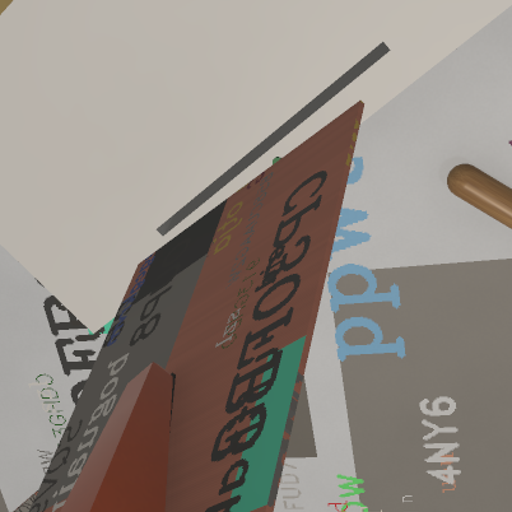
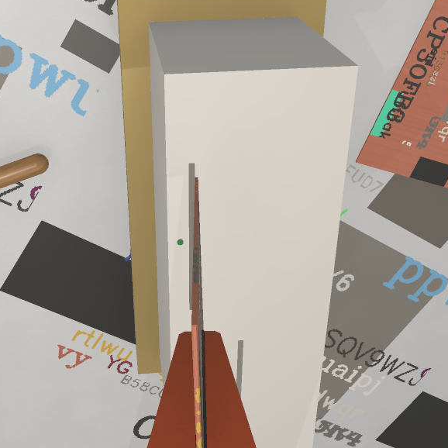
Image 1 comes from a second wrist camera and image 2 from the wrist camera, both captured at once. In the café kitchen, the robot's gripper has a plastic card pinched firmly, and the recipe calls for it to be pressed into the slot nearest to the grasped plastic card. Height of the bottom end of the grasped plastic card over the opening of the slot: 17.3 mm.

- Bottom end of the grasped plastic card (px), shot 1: (239, 192)
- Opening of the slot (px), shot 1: (264, 146)
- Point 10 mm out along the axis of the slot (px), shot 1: (256, 167)
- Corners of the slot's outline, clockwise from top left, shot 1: (157, 228), (381, 43), (388, 52), (164, 235)
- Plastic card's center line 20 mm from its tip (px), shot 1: (210, 272)
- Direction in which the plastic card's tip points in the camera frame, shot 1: [0.24, -0.69, 0.69]
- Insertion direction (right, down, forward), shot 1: [0.19, -0.50, 0.85]
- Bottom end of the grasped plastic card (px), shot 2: (199, 266)
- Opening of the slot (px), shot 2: (192, 241)
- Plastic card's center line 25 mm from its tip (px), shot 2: (199, 304)
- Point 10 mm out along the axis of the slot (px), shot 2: (196, 258)
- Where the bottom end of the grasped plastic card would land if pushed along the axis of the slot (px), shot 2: (192, 234)
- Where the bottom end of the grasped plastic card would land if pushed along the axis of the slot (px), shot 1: (254, 154)
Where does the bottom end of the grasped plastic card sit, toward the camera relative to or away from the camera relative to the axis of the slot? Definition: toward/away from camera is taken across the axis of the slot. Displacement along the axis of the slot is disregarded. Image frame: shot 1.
Away
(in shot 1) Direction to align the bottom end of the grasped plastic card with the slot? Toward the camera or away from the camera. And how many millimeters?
2 mm toward
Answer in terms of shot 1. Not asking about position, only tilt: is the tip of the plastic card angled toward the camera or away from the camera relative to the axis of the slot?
Toward
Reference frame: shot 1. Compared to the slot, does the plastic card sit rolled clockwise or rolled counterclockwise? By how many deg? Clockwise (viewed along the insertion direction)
1.3° counterclockwise
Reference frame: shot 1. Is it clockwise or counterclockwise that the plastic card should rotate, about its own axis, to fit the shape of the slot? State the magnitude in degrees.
1.3° clockwise
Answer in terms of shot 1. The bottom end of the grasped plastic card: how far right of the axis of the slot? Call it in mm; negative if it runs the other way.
-1
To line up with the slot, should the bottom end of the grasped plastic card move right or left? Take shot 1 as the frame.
Right
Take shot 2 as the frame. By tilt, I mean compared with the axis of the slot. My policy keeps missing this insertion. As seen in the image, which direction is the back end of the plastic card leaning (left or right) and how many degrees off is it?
Left, 5.3 degrees
